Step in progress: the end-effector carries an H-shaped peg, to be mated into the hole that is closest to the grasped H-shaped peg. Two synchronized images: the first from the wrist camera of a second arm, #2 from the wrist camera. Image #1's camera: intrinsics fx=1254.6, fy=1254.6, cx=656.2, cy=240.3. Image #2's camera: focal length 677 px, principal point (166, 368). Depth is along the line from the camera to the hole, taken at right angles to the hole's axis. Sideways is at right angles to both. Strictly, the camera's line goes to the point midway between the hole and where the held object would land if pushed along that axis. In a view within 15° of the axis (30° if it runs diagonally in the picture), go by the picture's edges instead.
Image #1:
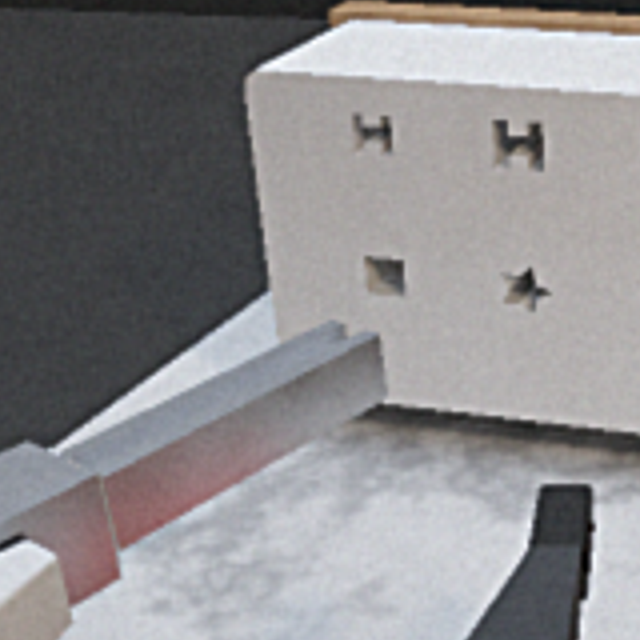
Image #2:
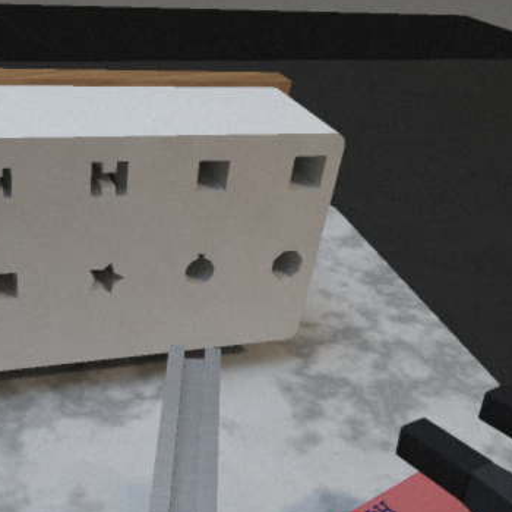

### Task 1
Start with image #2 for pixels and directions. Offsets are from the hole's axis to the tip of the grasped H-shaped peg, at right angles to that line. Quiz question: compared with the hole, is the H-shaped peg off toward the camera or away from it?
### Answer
Away from it
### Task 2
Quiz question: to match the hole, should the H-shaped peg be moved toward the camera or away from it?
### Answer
Toward it
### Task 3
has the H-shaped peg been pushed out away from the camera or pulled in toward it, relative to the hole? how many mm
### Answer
pushed out away from the camera, 7.8 mm
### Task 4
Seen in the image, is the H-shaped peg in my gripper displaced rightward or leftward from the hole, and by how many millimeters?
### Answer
Leftward, 4.4 mm
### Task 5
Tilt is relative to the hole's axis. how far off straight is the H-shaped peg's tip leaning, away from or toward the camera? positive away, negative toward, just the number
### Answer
+11°
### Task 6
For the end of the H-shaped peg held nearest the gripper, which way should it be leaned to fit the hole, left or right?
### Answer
right
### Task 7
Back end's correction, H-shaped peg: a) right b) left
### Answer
a
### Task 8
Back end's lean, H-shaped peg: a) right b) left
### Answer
b
